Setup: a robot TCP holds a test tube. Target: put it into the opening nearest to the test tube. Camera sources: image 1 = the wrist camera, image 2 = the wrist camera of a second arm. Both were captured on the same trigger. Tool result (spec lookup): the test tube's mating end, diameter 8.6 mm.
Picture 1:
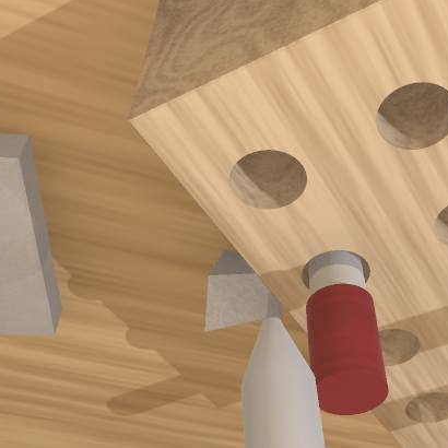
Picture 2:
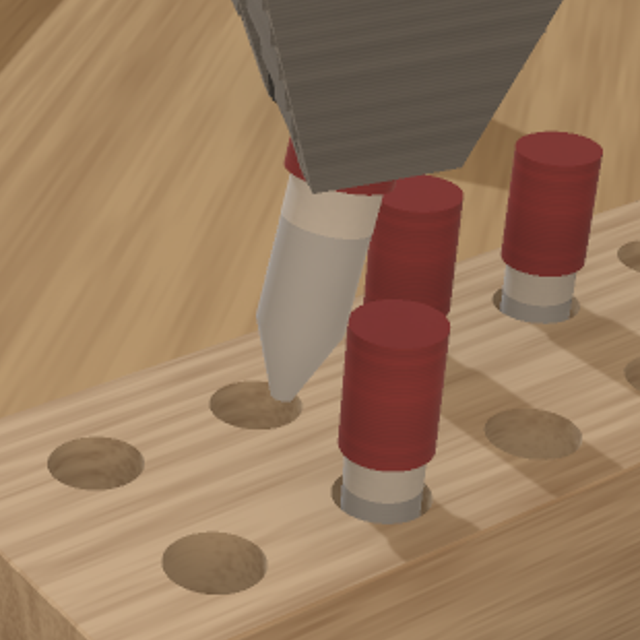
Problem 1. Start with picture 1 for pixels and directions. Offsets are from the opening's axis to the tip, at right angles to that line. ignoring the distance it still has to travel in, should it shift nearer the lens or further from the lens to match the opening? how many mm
nearer the lens, 6 mm
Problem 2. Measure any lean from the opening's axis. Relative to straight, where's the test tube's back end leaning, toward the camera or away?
It's leaning away from the camera.
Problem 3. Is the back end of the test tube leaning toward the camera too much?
No
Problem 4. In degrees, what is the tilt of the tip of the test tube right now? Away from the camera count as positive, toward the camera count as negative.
-11°
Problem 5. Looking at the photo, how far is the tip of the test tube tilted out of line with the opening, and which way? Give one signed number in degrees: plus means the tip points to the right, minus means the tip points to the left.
-5°
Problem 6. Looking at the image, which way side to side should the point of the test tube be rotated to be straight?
Right
